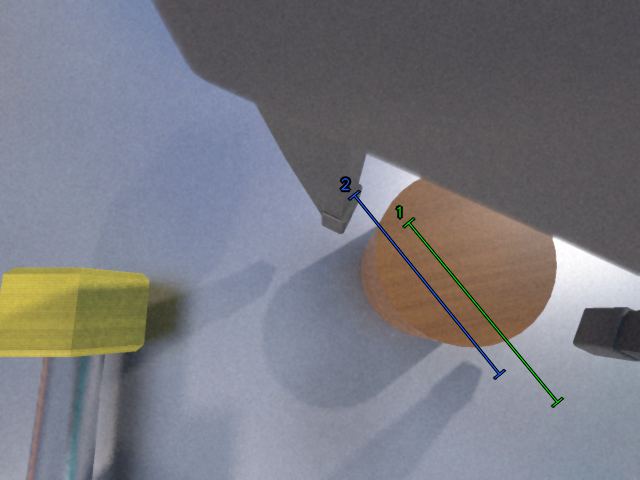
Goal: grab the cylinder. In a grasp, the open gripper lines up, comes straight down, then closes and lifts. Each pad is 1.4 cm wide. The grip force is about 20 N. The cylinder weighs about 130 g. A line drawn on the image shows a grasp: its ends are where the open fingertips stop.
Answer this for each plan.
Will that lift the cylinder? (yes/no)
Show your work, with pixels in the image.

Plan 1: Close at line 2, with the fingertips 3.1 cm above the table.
Open fingertips: [354, 195] and [499, 374]
Way in: clear.
The fingers overlap it by 2.8 cm from their tips.
Width at the pads: 6.7 cm
Once gripped, the pads press on it about 10° from head-on.
Weight: about 130 g
Center of mass: [442, 264], 1.2 cm horizontally from the middle of where it's gripped
The pads can hold that.
Answer: yes
